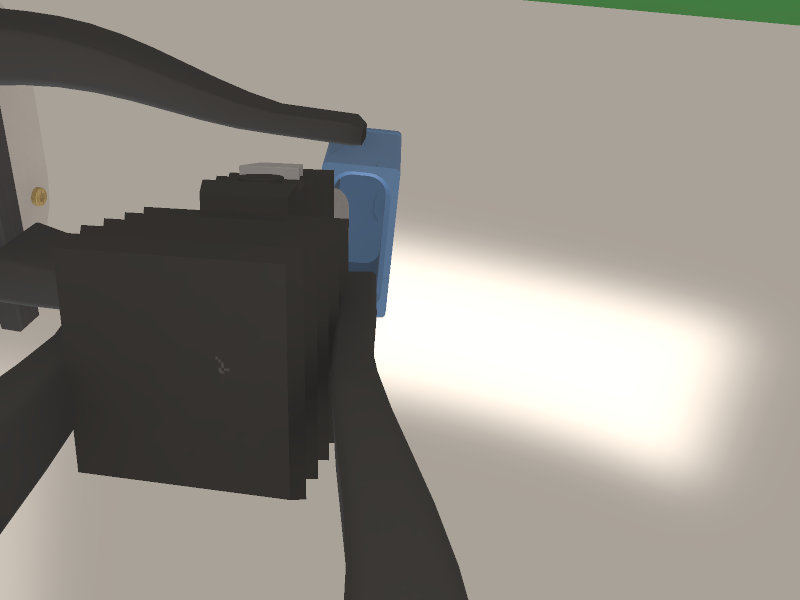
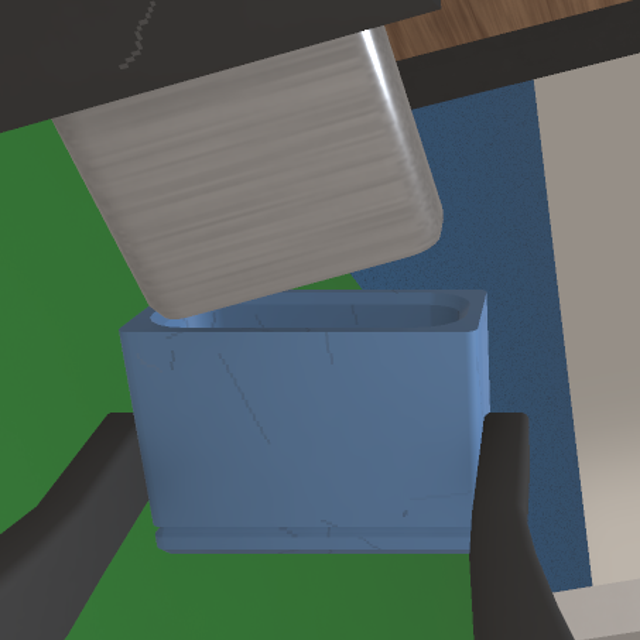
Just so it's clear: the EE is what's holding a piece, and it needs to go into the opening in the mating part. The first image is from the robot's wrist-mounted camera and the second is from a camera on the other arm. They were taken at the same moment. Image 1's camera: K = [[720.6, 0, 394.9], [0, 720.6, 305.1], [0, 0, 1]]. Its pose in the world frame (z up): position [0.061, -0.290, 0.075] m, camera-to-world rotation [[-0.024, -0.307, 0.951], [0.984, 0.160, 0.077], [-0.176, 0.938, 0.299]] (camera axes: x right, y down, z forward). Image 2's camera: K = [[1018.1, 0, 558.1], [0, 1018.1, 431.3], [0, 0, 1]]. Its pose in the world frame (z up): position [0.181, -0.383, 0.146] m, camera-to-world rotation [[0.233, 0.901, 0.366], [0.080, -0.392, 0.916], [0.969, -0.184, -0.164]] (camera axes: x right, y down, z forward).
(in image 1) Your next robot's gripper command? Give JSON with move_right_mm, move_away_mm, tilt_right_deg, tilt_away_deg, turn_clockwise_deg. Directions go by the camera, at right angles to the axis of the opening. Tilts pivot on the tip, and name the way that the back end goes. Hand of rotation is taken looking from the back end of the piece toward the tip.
{"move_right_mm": 5.1, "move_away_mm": -1.2, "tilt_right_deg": 13, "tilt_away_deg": 12, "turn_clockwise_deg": 6}
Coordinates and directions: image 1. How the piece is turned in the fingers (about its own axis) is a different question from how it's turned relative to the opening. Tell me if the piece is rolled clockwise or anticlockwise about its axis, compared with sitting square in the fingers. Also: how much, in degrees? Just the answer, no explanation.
1° clockwise
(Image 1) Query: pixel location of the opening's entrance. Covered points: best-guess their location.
(355, 244)
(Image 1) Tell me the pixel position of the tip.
(326, 257)
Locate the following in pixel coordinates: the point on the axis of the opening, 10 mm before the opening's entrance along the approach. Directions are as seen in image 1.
(352, 268)
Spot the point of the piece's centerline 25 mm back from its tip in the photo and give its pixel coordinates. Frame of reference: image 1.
(283, 291)
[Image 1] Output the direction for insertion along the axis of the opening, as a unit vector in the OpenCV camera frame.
[0.02, -0.52, 0.86]
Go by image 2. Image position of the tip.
(302, 267)
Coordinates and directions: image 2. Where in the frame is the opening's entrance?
(313, 309)
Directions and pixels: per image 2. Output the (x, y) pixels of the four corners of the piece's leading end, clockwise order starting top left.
(175, 284), (438, 211), (441, 247), (156, 325)
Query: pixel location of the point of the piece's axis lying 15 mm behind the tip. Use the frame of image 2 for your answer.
(235, 107)
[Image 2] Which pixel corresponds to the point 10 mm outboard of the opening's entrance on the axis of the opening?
(303, 206)
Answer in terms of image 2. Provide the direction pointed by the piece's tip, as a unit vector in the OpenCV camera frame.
[0.23, 0.80, 0.56]
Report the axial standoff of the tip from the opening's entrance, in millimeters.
5.5
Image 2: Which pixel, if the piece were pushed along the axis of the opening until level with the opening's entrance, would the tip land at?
(308, 324)
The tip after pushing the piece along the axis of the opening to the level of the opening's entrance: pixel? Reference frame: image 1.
(329, 245)
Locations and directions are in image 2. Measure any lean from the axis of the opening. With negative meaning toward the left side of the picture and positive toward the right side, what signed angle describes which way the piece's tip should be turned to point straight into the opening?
-16°
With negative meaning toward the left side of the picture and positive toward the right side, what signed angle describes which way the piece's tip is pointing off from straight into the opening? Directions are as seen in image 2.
+16°
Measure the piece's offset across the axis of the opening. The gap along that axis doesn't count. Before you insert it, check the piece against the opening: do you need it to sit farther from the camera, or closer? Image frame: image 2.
Farther
